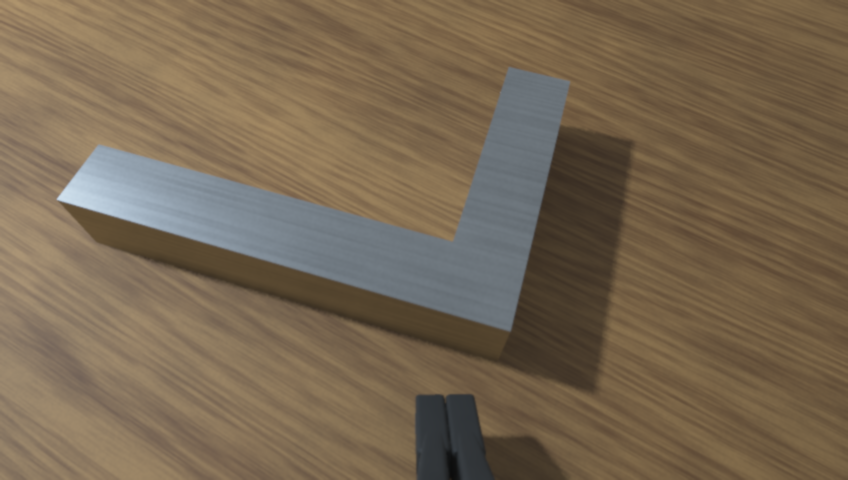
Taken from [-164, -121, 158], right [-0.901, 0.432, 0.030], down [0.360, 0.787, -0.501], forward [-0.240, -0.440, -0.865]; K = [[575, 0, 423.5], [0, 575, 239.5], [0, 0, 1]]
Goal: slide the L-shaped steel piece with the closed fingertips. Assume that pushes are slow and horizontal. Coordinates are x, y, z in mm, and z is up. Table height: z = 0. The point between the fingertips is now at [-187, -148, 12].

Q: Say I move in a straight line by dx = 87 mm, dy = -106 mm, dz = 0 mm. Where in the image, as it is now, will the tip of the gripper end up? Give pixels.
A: [19, 208]

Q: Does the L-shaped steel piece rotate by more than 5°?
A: No
